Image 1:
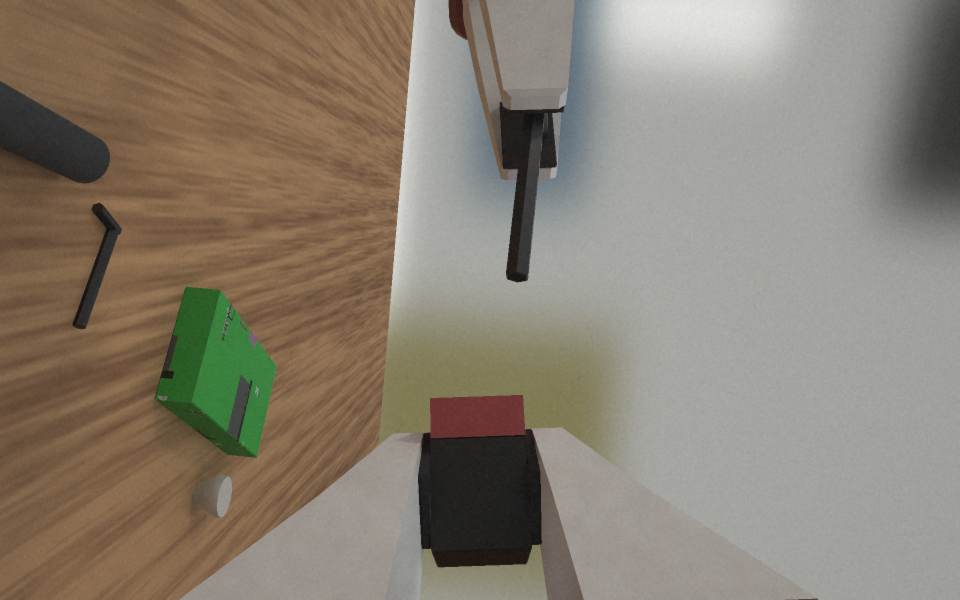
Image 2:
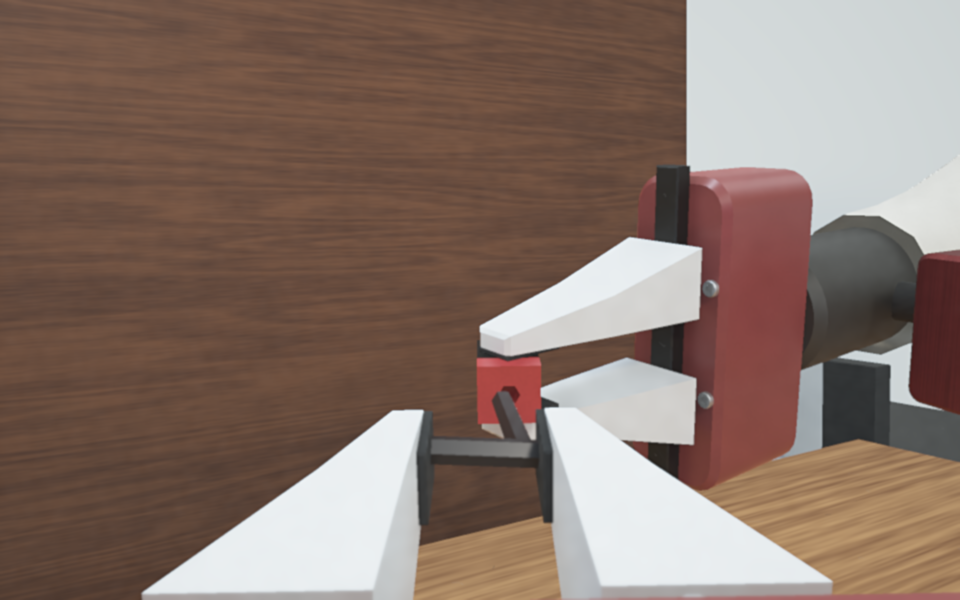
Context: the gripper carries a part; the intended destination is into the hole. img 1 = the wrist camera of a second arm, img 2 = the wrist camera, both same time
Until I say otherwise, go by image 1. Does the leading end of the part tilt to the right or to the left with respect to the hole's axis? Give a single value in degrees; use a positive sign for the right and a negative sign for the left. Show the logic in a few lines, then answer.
Leading end at (516, 278)
30 mm back along its center line: (531, 142)
If it were straight, that would be at (508, 146)
The difference has a component of 22.5 px to the right
At about 4.97 px/mm, that's 22.5 / 4.97 = 4.5 mm
Its rear end leans asin(4.5 / 30) = 9° that way, so its leading end points to the left
=> -9

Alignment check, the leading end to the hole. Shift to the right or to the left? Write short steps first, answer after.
Leading end at (516, 278), hole at (477, 411)
Gap along the axis ≈ 26.4 mm
Pushed straight in, it lands at (525, 414)
Its miss has a component of 47.8 px to the right
Scale that way ≈ 5.86 px/mm
Offset = 47.8 / 5.86 = 8.2 mm
=> left

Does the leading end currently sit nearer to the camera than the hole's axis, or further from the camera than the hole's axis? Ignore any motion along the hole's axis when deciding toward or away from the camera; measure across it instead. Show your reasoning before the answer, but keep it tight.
Image 1: leading end at (516, 278), hole at (477, 411)
Image 2: leading end at (502, 400), hole at (509, 395)
Let g be the gap along the axis, d the offset away from image 1's camera, and s the offset to the right in image 1
s ≈ 8.2 mm
In image 1 it looks 24.4 mm out along the axis: 0.95 g - 0.31 d + 0.01 s = 24.4
In image 2 it looks -1.6 mm across the axis (right is positive): -0.99 d + 0.12 s = -1.6
Solving: g = 26.4 mm, d = 2.6 mm
=> further
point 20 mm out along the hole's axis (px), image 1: (473, 305)
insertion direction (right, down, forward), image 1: [0.03, 0.90, -0.44]
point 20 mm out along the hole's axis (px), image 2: (512, 425)
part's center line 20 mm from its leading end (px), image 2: (510, 421)
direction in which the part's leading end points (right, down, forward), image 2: [-0.06, -0.07, 1.00]
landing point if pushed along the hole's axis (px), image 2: (499, 363)

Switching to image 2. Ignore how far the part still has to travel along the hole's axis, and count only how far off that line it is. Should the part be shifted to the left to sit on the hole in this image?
No

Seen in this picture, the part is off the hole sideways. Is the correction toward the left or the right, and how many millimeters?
Toward the right, 1.7 mm
